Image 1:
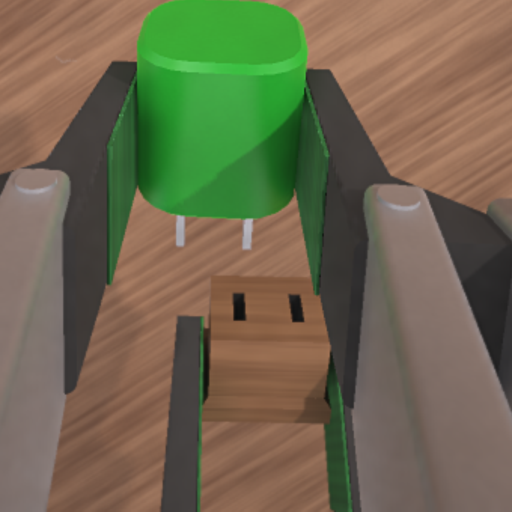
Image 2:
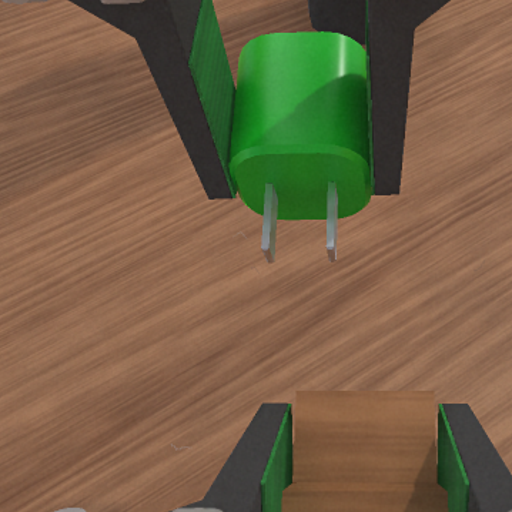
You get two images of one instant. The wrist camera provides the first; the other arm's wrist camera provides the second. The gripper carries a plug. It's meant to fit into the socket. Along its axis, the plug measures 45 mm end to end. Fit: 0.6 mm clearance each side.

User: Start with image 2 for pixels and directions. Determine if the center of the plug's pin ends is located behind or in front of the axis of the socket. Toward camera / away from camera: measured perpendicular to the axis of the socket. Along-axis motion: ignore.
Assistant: In front

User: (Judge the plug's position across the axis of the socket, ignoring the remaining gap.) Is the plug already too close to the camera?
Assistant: Yes

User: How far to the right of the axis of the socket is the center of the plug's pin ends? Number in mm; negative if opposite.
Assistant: -14

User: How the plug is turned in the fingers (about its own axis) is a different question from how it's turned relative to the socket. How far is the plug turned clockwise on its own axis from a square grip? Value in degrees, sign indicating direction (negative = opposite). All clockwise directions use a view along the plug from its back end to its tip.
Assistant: 0

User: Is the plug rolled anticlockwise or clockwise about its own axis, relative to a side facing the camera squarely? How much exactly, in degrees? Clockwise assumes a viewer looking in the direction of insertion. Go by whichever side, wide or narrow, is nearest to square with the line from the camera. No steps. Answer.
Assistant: 9 degrees clockwise
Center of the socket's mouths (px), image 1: (267, 307)
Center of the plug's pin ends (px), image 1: (213, 237)
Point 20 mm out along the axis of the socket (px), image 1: (273, 235)
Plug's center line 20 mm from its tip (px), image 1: (217, 151)
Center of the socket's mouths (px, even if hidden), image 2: (365, 402)
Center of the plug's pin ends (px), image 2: (299, 256)
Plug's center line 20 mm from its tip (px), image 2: (303, 170)
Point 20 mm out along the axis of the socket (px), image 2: (365, 307)
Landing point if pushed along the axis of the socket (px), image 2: (293, 390)
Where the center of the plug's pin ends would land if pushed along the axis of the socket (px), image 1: (209, 341)

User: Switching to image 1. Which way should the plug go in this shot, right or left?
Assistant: It should go right.

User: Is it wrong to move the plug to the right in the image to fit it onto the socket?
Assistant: No
